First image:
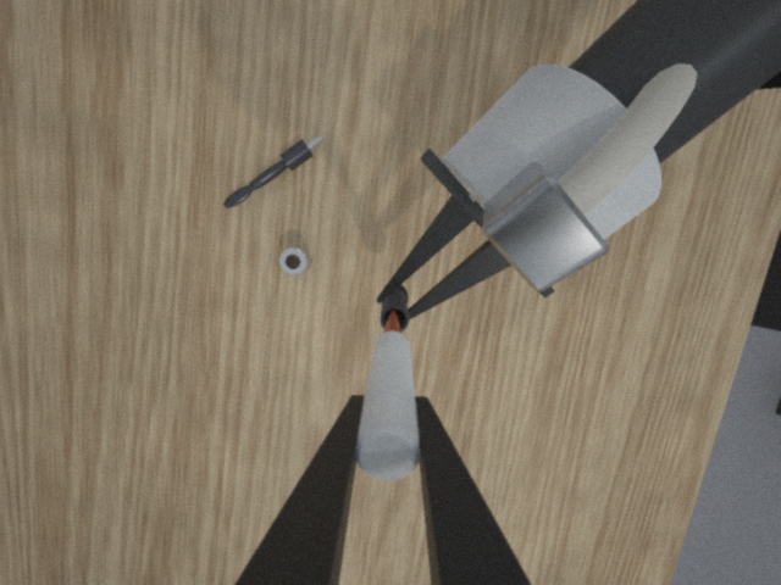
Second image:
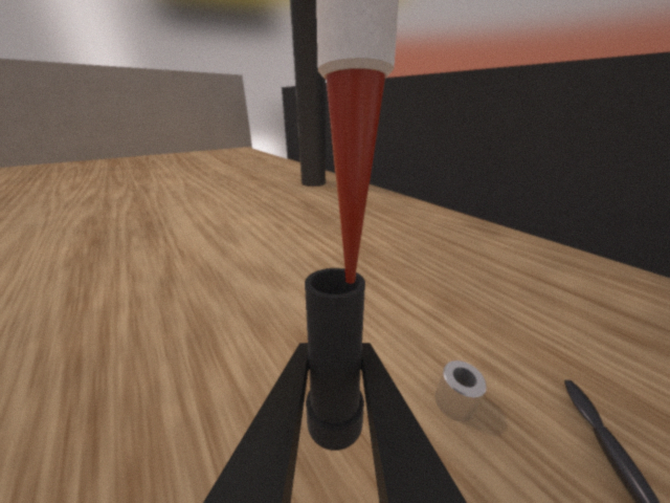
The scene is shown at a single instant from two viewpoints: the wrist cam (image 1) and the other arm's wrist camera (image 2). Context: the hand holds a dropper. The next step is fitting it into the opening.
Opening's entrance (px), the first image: (394,319)
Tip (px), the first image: (393,312)
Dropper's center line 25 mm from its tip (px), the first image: (392,331)
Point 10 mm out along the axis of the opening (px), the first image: (394,326)
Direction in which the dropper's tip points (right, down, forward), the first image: [0.02, -0.25, 0.97]
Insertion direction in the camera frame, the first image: [0.01, -0.24, 0.97]
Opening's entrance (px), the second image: (335,281)
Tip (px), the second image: (350,281)
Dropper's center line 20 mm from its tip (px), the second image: (352,192)
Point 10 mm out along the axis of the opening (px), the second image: (335,242)
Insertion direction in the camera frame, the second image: [0.00, 0.92, 0.39]
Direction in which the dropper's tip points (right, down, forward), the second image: [0.00, 0.93, 0.37]
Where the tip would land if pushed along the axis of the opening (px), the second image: (350,286)
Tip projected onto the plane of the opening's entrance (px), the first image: (393,311)
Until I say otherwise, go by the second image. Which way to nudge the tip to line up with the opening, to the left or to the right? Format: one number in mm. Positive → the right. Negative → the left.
-4
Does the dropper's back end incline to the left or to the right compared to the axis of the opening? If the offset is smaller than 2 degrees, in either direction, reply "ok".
ok
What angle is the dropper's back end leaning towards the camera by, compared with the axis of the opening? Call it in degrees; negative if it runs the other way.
-1
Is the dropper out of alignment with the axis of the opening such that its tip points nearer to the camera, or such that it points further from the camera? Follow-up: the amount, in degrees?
Nearer, 1 degree
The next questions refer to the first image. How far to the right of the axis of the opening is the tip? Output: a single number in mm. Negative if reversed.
-1
